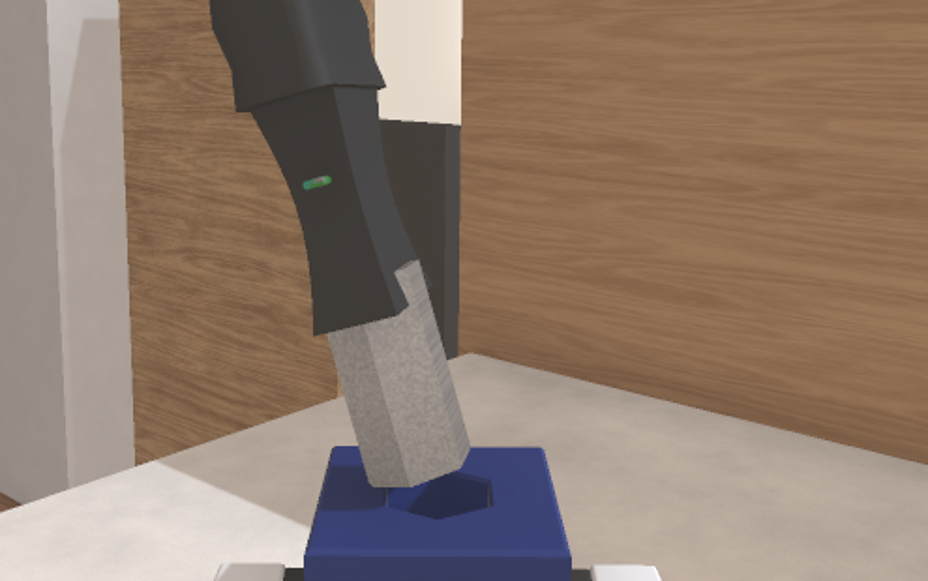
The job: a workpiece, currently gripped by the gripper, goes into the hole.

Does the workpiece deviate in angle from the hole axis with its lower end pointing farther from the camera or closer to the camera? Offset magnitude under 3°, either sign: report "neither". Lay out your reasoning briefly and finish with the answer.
If it were straight, the workpiece would be seen about 68° from end-on
It's seen about 75° from end-on
Its top leans 75 - 68 = 7° farther from the camera, so its lower end points closer to the camera
So: closer
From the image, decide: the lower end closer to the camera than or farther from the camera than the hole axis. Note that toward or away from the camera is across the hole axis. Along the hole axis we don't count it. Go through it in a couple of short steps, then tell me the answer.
Lower end at (421, 468), hole at (437, 492)
Gap along the axis ≈ 1.6 mm
Pushed straight in, it lands at (421, 486)
Its miss has a component of 5.1 px farther from the camera
Scale that way ≈ 4.83 px/mm
Offset = 5.1 / 4.83 = 1.1 mm
So: farther
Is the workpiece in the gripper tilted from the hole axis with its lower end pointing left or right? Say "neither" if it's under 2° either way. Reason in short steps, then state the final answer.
Lower end at (421, 468)
30 mm back along its center line: (326, 130)
If it were straight, that would be at (422, 117)
The difference has a component of 97.4 px left
At about 12.06 px/mm, that's 97.4 / 12.06 = 8.1 mm
Its top leans asin(8.1 / 30) = 16° that way, so its lower end points right
So: right
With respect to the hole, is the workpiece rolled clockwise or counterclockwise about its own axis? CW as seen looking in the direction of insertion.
clockwise
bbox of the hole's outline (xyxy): [385, 470, 489, 516]
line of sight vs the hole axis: 66°
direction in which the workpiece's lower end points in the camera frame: [0.27, 0.96, 0.04]
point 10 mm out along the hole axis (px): (437, 378)
